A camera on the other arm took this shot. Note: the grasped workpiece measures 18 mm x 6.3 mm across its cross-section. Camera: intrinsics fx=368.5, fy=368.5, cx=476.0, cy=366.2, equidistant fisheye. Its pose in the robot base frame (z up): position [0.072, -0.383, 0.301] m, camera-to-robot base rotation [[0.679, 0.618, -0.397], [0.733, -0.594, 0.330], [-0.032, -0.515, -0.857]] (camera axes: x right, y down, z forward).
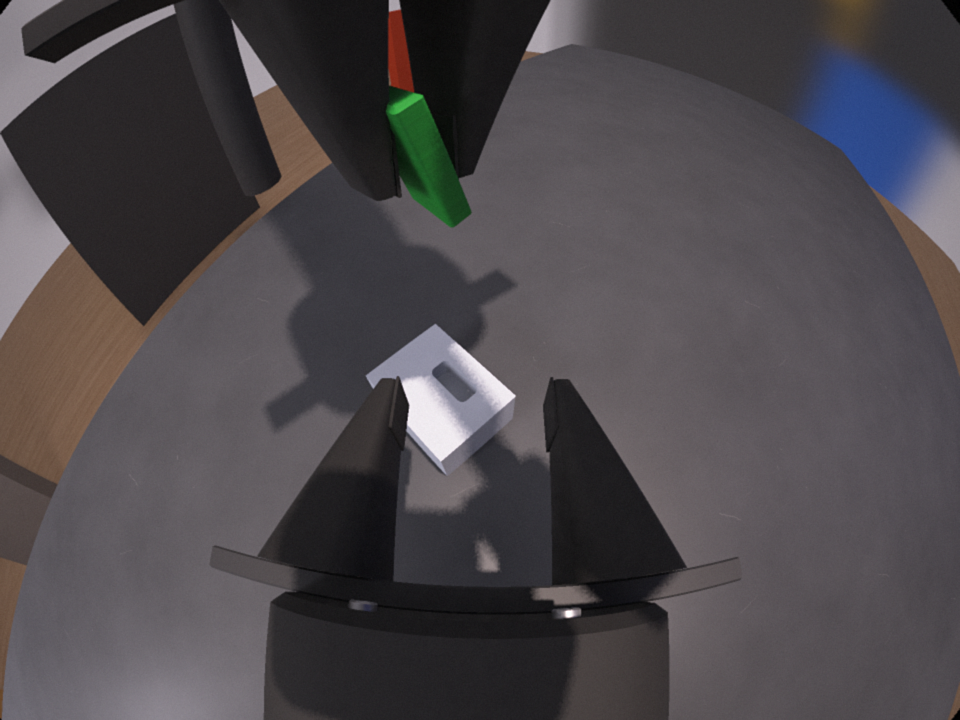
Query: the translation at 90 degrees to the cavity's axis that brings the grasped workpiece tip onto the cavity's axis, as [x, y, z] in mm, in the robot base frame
[-3.5, -2.5, 0.0]

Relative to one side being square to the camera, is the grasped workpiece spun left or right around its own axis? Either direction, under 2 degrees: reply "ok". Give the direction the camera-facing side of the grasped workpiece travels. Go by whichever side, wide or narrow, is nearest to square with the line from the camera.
right

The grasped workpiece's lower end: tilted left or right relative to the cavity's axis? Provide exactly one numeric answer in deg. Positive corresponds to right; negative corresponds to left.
14.3

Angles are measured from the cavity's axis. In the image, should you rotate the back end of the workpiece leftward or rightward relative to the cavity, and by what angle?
Rightward, 14.3°

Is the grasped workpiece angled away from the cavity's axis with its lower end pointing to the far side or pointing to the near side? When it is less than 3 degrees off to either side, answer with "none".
far side

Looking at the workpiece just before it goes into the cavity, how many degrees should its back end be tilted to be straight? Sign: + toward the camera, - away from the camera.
-9.2°

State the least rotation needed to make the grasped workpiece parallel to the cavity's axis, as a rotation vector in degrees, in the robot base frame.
[-17, 1, 0]

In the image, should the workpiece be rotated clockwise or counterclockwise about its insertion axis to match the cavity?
counterclockwise

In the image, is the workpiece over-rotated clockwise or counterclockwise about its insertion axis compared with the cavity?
clockwise

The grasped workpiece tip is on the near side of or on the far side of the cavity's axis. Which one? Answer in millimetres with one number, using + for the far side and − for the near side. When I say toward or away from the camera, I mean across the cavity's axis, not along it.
-1.5

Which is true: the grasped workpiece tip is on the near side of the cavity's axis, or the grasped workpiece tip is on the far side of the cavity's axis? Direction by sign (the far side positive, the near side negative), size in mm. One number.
-1.5

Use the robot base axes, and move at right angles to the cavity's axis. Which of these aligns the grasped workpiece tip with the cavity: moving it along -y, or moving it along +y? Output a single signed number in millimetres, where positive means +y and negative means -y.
-2.5

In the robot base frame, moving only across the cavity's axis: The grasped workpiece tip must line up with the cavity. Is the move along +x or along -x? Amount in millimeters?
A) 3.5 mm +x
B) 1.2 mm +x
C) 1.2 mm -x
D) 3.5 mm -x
D
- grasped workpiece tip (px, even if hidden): (441, 206)
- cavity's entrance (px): (453, 380)
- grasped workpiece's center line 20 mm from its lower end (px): (410, 144)
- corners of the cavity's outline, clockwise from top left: (429, 371), (446, 358), (479, 389), (461, 404)
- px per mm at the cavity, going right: 2.3
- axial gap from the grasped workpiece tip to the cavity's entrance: 87.6 mm
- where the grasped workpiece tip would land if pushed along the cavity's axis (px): (463, 382)
